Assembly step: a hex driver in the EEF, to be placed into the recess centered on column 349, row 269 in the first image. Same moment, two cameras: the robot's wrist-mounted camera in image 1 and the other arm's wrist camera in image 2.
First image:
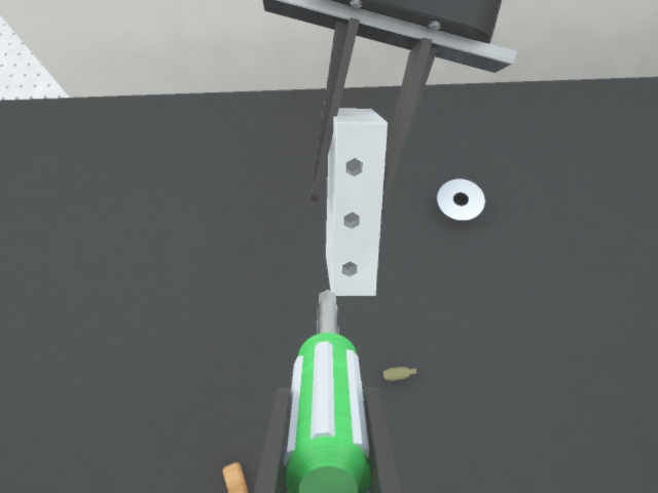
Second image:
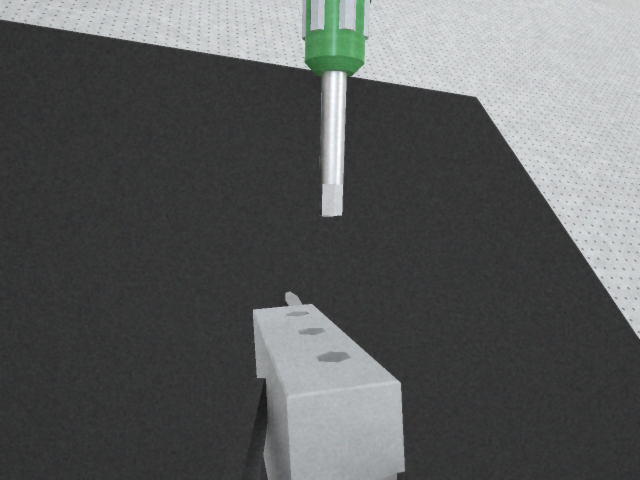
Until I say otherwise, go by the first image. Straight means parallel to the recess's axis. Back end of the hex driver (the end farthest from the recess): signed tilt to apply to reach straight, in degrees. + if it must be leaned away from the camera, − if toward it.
6.0°
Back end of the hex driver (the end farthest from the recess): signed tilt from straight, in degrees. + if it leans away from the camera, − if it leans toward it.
-6.0°
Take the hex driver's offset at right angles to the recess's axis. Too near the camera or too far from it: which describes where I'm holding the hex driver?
Too near the camera.
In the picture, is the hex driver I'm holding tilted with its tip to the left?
No
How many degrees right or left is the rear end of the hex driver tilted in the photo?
2.3° left.
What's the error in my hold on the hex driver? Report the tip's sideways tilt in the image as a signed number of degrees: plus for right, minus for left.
2.3°
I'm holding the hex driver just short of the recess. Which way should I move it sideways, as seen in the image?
Right.
